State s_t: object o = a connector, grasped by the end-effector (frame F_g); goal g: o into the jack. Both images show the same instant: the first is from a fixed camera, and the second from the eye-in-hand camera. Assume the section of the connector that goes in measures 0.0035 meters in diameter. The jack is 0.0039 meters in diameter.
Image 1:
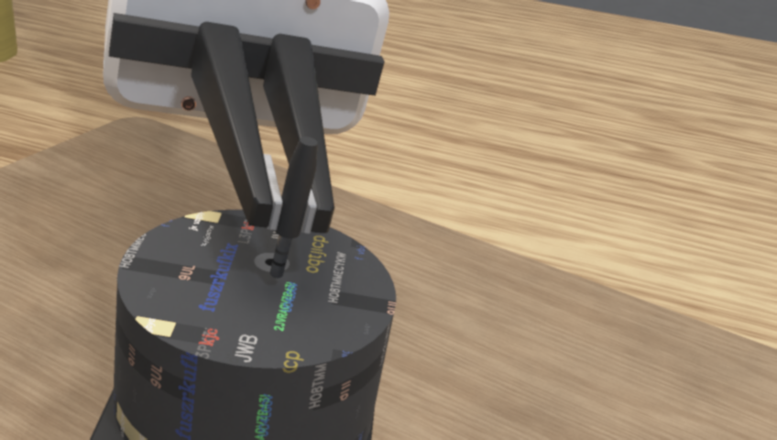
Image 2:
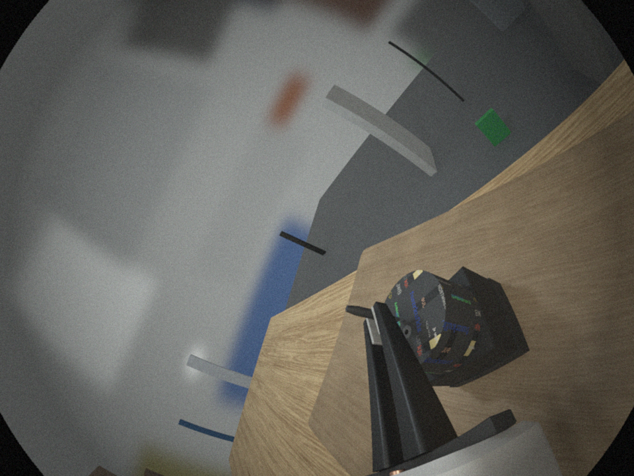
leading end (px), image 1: (276, 275)
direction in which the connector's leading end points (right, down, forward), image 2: [0.95, 0.29, 0.10]
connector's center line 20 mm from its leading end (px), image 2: (373, 314)
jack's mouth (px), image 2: (406, 332)
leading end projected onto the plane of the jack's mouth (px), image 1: (274, 285)

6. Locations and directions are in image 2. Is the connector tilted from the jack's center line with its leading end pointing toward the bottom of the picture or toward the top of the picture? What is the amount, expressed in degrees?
2° up

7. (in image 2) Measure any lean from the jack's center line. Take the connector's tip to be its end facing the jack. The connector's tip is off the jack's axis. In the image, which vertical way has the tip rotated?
Up
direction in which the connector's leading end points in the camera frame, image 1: [-0.25, 0.83, 0.50]
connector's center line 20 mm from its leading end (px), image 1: (291, 210)

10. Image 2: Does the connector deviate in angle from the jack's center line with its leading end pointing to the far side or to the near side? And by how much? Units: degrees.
5° to the near side

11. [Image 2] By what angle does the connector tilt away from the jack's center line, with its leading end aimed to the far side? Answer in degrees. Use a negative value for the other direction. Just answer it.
-5

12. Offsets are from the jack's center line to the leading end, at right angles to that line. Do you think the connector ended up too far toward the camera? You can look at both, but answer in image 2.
No

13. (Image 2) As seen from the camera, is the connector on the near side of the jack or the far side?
far

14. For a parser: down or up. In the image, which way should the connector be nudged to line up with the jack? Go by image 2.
down

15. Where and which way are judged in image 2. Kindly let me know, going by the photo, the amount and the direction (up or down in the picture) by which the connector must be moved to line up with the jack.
Down, 7 mm
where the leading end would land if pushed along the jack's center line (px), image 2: (402, 320)
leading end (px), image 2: (398, 319)
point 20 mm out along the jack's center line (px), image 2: (382, 326)
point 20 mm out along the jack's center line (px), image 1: (280, 197)
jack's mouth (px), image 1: (271, 262)

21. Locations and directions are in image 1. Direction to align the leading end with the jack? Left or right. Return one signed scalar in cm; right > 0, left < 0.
-0.1
